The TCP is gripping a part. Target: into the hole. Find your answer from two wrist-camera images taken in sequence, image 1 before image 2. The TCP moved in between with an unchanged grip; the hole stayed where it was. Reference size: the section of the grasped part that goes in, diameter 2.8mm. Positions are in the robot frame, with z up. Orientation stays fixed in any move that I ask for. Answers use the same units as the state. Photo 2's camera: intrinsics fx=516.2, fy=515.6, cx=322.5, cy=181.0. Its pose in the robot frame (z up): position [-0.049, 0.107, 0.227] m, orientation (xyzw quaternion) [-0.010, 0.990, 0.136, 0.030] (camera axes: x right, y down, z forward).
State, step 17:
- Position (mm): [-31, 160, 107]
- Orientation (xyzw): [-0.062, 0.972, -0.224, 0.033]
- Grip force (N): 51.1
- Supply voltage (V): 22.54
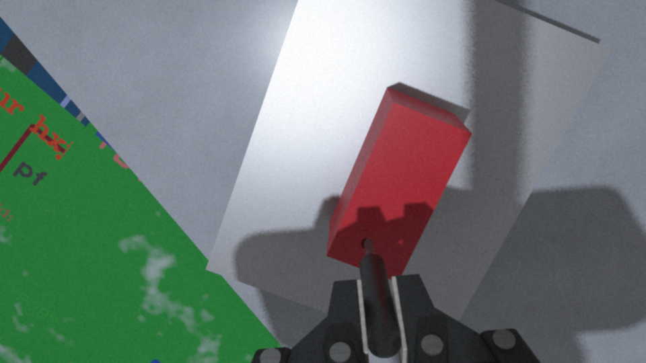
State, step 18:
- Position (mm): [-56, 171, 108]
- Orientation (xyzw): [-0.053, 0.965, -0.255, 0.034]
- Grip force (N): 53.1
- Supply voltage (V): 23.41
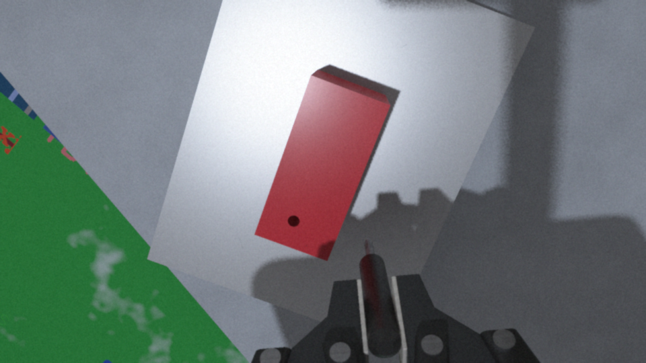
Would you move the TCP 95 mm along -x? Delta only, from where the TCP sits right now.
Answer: [-95, 0, 0]

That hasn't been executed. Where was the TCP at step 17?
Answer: [-31, 160, 107]
